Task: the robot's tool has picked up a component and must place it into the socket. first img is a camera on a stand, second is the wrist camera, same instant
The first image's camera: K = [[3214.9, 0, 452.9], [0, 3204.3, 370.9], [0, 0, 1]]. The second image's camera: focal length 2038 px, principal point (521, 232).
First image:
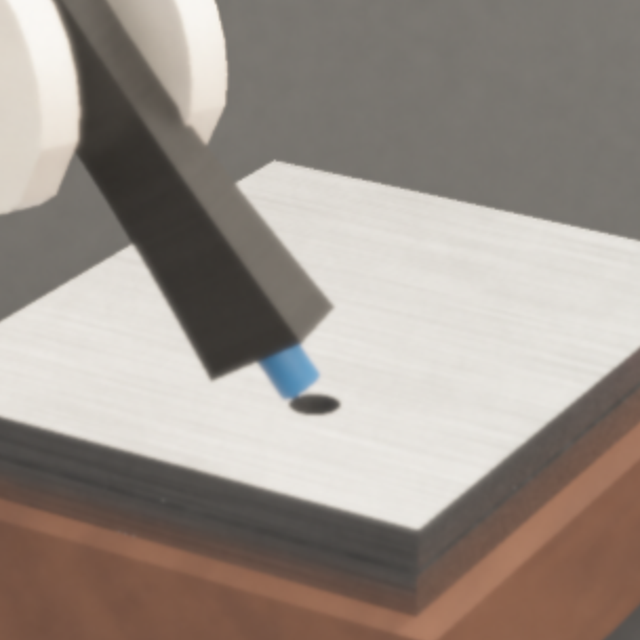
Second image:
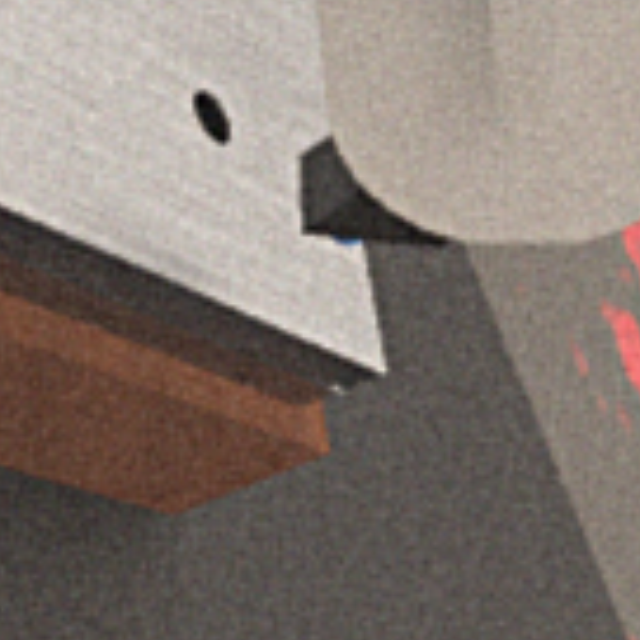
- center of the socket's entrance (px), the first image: (314, 404)
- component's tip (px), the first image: (301, 387)
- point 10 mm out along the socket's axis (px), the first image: (315, 305)
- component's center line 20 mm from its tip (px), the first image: (174, 200)
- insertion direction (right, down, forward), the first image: [-0.02, 0.91, 0.42]
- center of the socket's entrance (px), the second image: (212, 117)
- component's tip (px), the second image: (344, 222)
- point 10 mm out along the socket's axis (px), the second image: (316, 66)
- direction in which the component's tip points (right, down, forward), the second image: [-0.48, 0.32, 0.82]
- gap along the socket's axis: 7 mm
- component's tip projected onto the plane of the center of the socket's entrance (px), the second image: (268, 256)
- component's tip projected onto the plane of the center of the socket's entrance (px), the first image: (301, 461)
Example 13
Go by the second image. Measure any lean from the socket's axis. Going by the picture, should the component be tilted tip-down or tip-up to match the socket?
tip-up
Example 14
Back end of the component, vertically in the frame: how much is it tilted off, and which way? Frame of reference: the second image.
9°, up
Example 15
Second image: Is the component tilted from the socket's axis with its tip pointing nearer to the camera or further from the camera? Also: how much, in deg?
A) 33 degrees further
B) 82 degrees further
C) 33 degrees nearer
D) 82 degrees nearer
A
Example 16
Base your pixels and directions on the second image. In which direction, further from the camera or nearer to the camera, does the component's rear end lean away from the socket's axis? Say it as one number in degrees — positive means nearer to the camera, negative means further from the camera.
+33
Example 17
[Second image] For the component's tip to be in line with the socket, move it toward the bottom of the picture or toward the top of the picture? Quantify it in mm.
12 mm up
